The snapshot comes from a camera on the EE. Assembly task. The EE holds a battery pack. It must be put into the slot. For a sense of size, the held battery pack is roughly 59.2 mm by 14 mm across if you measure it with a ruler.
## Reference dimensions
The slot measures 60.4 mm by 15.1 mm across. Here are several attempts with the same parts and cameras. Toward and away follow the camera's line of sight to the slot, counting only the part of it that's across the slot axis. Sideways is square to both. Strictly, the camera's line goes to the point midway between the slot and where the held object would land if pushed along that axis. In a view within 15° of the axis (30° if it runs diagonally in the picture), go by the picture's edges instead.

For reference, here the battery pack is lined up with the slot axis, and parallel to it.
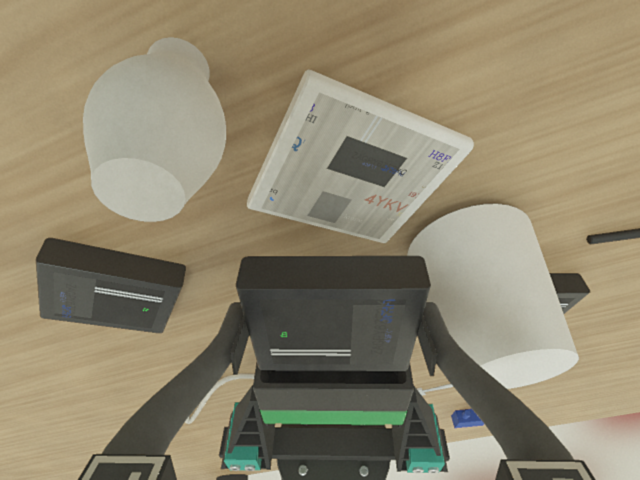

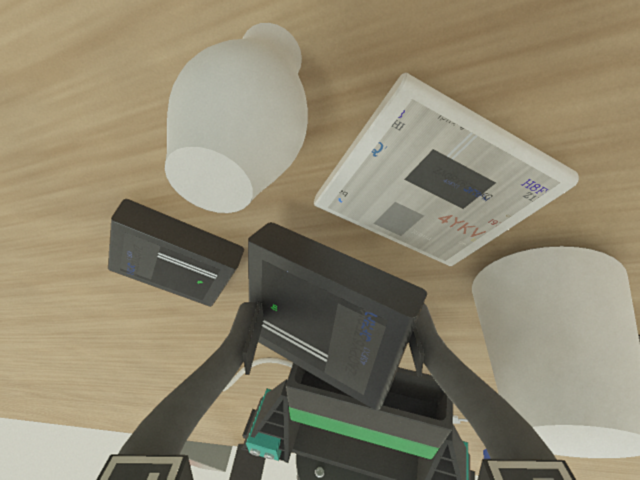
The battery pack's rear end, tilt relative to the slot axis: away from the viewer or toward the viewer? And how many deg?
Away, 8.0 degrees
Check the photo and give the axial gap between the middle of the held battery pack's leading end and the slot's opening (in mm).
8.6 mm

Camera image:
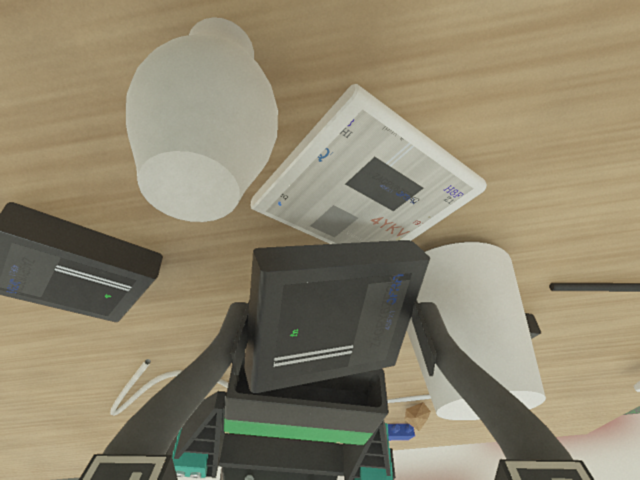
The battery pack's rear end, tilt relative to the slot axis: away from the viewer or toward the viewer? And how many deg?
Away, 14.1 degrees
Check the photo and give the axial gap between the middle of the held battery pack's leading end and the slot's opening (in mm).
14.3 mm

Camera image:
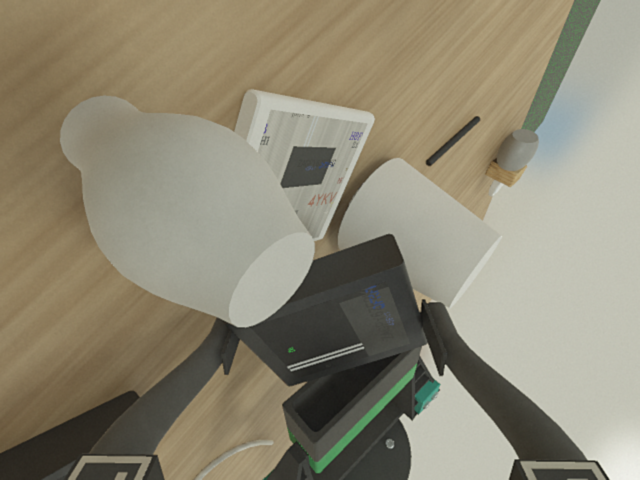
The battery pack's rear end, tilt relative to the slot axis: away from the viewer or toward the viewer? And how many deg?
Toward, 5.2 degrees
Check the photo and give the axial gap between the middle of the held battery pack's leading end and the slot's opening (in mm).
9.4 mm

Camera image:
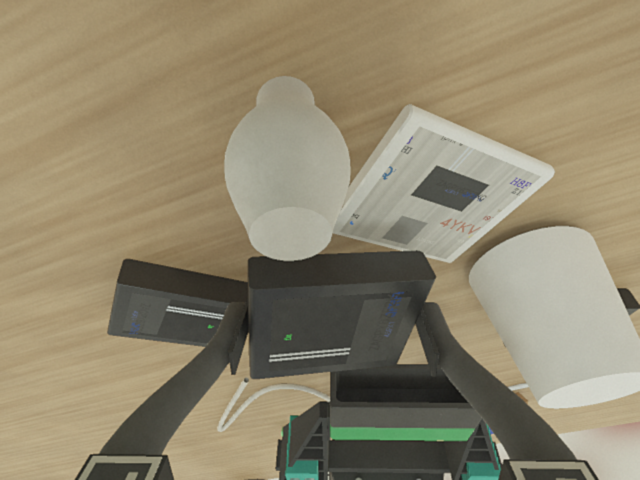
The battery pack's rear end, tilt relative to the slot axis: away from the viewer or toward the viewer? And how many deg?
Away, 4.4 degrees
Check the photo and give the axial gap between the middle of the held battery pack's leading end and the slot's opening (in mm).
20.4 mm
